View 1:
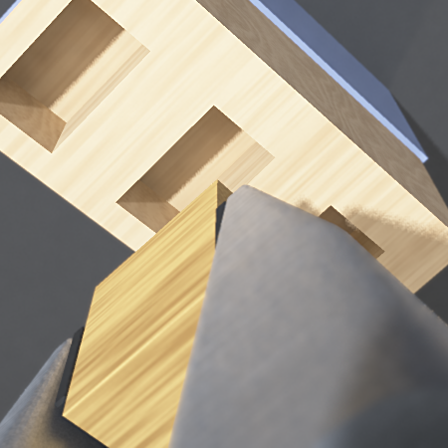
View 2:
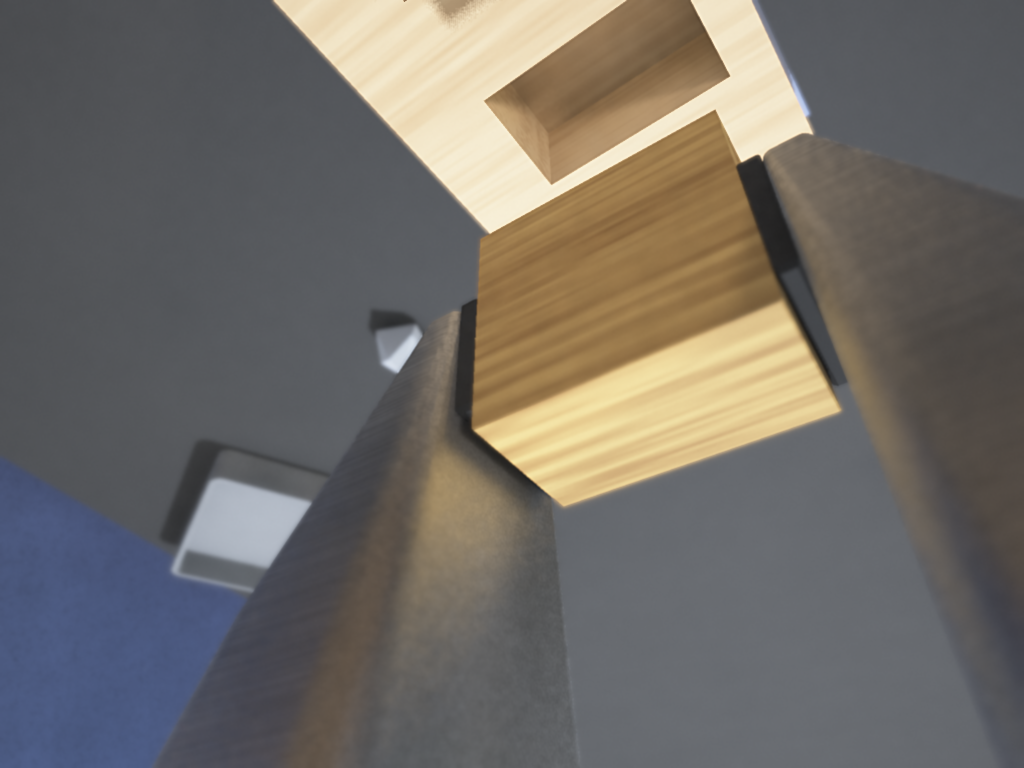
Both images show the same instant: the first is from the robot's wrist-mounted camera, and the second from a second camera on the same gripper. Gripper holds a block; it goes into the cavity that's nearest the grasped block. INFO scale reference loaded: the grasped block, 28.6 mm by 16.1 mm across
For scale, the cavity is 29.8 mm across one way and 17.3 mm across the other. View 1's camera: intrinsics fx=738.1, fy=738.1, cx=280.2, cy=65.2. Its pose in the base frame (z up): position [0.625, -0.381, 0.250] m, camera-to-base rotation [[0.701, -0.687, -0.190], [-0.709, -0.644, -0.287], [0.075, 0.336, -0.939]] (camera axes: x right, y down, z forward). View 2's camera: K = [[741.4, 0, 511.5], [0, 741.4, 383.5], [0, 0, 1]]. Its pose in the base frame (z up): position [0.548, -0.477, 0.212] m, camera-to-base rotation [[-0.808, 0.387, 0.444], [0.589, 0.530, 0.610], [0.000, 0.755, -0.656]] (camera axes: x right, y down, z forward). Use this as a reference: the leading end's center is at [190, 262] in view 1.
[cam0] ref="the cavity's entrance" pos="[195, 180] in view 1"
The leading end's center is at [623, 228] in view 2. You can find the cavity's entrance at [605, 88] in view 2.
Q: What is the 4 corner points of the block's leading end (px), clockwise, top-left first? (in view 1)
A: [95, 286], [217, 178], [285, 238], [165, 340]

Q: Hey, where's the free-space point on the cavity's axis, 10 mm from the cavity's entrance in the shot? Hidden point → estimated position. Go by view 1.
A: [193, 204]

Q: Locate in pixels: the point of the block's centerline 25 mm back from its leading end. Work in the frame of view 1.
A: [183, 371]

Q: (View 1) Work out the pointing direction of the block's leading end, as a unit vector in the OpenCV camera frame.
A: [-0.08, -0.34, 0.94]

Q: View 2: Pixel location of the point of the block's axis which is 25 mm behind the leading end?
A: [650, 397]

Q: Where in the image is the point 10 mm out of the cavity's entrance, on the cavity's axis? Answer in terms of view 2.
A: [611, 126]

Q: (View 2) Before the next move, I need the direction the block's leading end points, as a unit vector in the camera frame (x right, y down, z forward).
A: [0.00, -0.75, 0.66]

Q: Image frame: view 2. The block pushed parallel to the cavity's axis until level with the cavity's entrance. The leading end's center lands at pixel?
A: [602, 94]

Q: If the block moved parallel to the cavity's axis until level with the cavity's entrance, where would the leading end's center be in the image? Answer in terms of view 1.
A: [196, 175]

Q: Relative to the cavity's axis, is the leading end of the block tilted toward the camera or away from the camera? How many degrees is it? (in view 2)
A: 0 degrees

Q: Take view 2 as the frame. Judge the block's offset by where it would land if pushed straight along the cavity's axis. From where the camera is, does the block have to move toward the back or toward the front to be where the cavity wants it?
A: front

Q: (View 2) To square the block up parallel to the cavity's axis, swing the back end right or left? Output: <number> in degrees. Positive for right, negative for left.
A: 0

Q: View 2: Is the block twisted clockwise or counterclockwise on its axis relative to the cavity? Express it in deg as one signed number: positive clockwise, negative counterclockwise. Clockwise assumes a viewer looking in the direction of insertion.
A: +2

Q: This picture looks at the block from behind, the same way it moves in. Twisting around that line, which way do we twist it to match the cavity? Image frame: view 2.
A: Counterclockwise.

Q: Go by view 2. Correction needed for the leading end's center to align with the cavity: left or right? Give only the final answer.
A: Right

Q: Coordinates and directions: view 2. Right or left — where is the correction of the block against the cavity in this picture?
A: Right

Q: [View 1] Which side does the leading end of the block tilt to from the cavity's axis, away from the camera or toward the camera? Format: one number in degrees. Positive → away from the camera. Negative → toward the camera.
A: 0

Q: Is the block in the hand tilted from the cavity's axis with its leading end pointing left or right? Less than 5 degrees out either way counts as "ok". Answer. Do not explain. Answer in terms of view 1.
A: ok
